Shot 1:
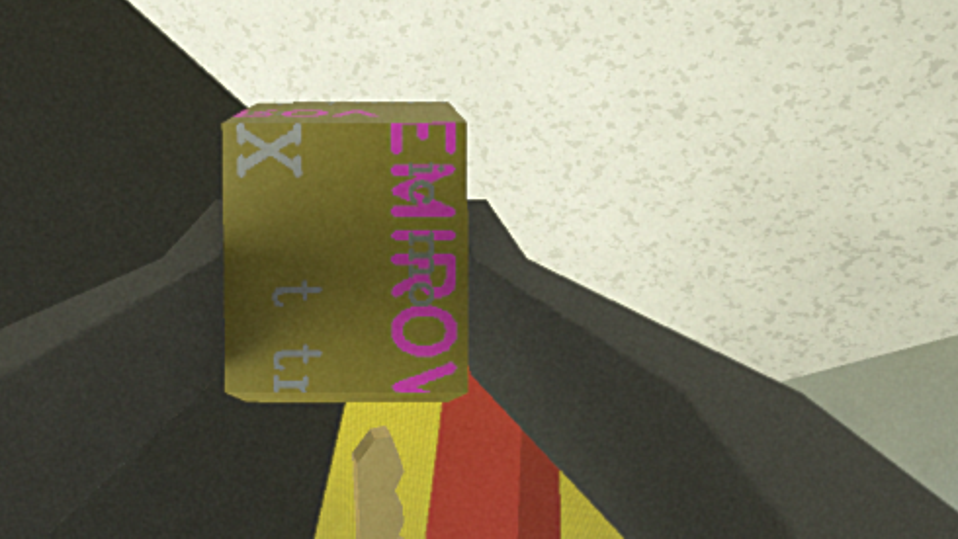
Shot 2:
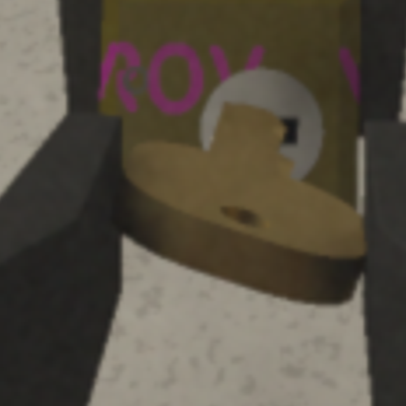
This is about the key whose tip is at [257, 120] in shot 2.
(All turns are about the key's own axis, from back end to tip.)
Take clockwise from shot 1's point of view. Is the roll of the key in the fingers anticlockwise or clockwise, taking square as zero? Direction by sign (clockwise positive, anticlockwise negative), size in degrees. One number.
-17
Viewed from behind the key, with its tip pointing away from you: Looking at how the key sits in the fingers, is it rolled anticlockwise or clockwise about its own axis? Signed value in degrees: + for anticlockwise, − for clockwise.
-17
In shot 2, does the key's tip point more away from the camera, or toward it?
Away
